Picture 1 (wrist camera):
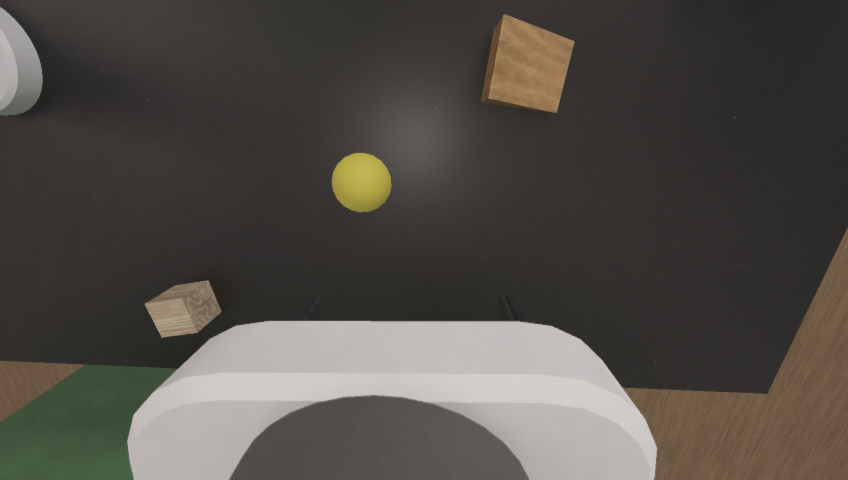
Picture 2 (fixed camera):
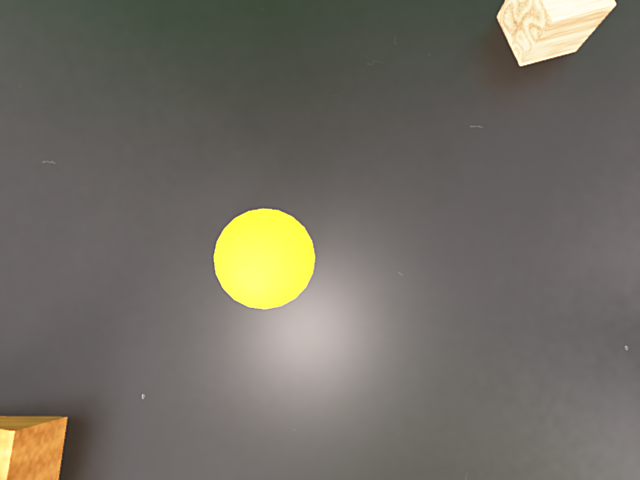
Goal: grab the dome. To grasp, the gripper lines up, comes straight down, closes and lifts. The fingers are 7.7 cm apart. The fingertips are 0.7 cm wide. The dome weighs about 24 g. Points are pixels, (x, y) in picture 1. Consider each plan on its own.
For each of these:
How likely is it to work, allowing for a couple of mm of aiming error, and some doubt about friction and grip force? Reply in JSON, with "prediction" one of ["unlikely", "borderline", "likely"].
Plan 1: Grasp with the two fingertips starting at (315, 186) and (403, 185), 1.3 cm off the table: {"prediction": "borderline"}
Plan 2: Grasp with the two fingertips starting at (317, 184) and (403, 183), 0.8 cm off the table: {"prediction": "likely"}
